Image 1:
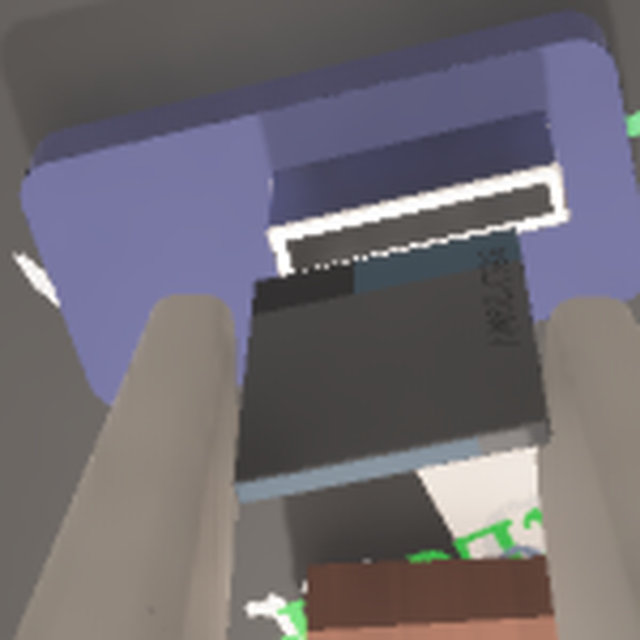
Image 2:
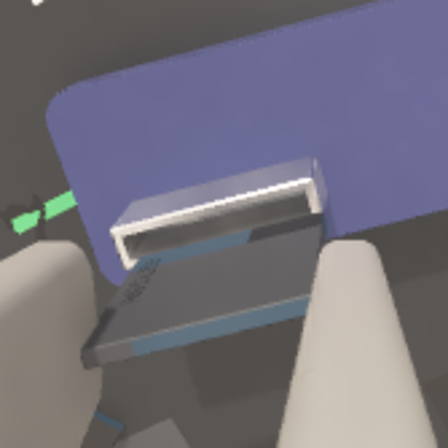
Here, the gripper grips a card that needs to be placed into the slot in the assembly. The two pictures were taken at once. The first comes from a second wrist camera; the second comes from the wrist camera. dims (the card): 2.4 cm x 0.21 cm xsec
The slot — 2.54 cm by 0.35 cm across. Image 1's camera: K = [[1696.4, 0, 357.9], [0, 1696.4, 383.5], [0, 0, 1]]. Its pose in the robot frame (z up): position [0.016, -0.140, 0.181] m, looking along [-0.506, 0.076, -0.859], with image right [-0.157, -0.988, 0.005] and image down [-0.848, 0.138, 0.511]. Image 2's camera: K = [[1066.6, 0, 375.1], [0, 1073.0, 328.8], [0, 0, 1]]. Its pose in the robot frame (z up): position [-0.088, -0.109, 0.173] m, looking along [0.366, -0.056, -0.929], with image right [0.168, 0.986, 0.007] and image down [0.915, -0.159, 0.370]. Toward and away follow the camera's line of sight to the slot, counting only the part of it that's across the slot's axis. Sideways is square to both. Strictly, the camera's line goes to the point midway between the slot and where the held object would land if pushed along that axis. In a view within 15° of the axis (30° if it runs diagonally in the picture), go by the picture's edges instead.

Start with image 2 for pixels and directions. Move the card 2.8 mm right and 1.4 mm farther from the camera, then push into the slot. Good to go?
No. That move goes the wrong way. Move the card 2.8 mm left and 1.4 mm farther from the camera. Then slide it straight in.
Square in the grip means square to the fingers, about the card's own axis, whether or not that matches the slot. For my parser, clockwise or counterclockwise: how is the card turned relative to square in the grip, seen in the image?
counterclockwise
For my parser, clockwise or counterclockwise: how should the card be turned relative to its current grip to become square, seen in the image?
clockwise
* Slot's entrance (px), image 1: [418, 227]
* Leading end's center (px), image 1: [386, 262]
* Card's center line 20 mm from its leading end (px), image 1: [389, 379]
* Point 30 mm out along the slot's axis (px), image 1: [432, 392]
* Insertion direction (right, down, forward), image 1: [-0.01, -0.51, 0.86]
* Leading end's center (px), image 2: [233, 241]
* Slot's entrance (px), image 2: [216, 225]
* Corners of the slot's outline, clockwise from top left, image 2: [120, 236], [305, 189], [312, 214], [129, 261]
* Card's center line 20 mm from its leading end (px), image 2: [213, 293]
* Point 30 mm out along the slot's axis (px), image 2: [179, 305]
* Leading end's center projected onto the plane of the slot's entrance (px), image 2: [239, 225]
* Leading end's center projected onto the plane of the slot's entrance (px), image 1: [385, 227]
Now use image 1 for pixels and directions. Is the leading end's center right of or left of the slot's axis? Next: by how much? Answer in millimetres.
3.1 mm left
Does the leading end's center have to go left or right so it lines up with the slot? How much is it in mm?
3.1 mm right
